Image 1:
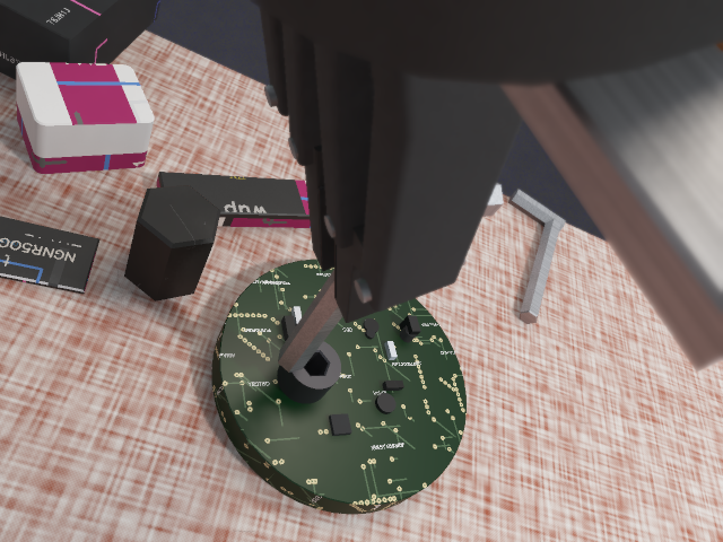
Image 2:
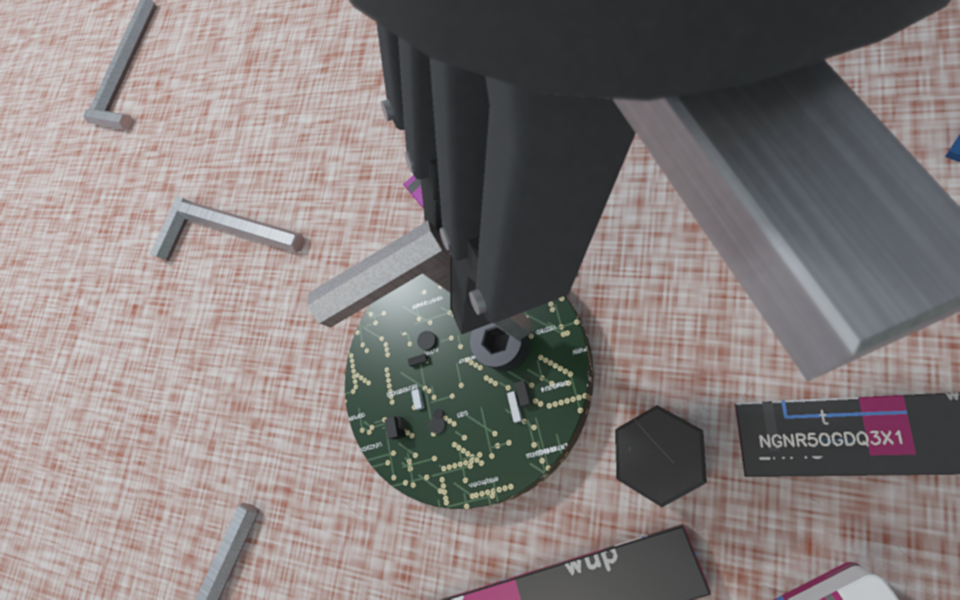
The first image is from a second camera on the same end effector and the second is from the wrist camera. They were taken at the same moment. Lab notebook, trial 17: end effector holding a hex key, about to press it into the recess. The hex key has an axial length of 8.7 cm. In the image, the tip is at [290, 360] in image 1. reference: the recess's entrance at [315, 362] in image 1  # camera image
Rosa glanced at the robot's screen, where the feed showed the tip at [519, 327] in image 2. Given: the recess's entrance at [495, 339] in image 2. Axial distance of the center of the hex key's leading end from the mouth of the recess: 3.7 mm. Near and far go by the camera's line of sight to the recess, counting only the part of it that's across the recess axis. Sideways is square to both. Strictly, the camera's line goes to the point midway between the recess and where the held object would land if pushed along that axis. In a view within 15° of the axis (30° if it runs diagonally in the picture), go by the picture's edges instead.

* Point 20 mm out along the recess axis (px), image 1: [337, 335]
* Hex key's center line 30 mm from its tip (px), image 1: [322, 315]
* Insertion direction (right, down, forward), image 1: [-0.41, 0.54, 0.73]
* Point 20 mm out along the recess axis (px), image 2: [476, 327]
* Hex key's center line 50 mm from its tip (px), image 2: [470, 288]
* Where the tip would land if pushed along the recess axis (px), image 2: [522, 329]
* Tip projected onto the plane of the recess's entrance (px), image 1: [286, 365]
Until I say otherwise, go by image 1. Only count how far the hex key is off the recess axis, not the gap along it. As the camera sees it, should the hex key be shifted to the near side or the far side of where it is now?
the far side
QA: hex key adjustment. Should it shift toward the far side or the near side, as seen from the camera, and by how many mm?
Far side, 8 mm
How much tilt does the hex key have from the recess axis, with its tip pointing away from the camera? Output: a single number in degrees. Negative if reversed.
0
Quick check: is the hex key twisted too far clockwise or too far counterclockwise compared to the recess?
counterclockwise
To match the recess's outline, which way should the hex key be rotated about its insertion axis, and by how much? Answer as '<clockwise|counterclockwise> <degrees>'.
clockwise 12
